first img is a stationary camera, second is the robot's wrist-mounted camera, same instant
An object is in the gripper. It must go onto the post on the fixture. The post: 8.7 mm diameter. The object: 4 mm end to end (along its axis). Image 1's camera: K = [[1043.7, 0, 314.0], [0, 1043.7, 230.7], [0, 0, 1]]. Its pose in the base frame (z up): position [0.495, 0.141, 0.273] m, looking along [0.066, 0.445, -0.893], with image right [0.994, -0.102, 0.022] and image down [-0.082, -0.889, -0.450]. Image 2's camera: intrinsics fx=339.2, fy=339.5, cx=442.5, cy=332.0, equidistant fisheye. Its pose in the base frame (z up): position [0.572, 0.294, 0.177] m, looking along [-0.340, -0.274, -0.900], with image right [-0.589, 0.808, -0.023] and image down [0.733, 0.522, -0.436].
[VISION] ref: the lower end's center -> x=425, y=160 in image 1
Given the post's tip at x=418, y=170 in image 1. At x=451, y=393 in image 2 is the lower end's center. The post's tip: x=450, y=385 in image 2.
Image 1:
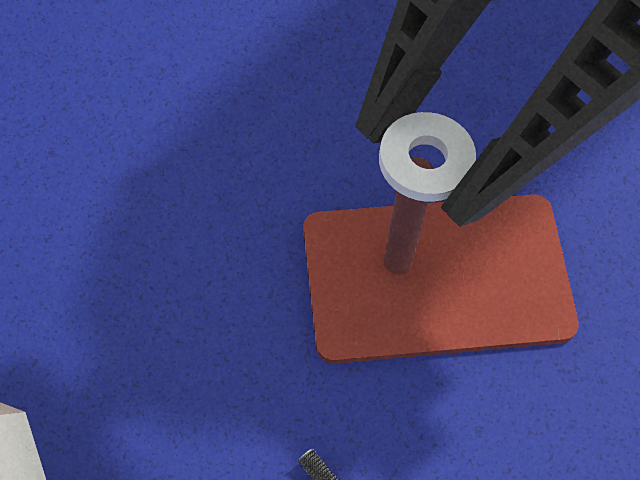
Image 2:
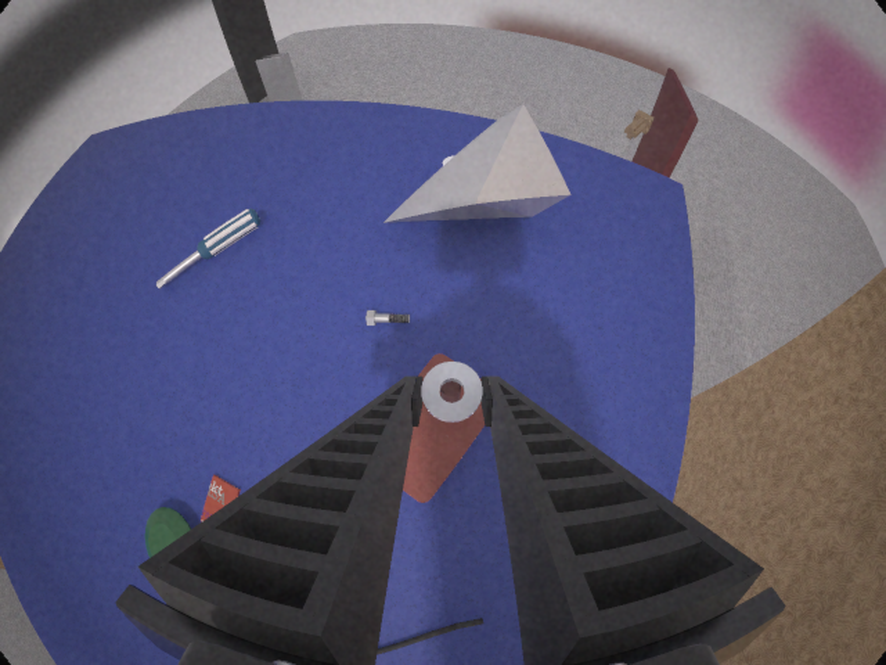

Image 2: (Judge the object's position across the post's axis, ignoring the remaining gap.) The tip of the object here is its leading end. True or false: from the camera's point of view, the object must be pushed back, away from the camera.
True
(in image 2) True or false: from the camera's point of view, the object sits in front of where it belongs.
True
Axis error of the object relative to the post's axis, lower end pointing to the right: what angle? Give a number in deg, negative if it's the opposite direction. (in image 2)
0
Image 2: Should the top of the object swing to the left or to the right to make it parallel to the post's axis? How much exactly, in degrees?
0 degrees
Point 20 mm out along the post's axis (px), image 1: x=427, y=128
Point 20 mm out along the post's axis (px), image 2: x=450, y=369
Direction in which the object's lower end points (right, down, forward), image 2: [0.03, 0.41, 0.91]
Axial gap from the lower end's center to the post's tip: 0 mm
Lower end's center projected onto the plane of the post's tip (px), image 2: x=451, y=393
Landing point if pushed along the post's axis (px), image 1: x=425, y=161
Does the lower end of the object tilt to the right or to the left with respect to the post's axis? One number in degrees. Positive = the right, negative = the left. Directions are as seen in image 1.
-1
